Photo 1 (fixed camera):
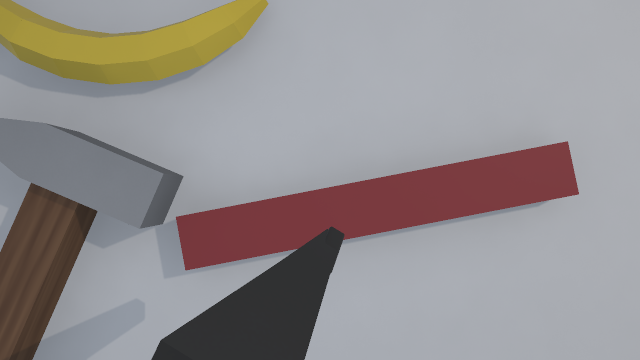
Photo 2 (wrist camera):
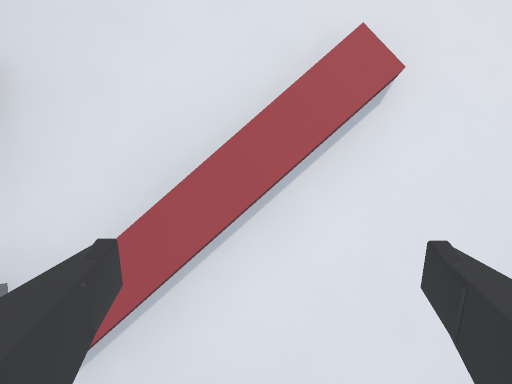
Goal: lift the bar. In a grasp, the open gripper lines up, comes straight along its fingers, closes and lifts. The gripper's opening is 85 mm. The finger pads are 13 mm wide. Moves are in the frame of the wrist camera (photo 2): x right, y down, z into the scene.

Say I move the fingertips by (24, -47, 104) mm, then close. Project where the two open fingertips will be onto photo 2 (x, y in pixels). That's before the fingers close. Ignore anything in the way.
(228, 141) and (391, 141)

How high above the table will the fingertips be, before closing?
-2 mm

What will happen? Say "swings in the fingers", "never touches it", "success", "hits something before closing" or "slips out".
hits something before closing

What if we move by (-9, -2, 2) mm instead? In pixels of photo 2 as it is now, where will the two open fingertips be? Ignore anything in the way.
(93, 252) and (390, 254)

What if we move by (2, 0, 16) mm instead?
(141, 254) and (409, 256)

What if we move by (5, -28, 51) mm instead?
(172, 171) and (384, 172)
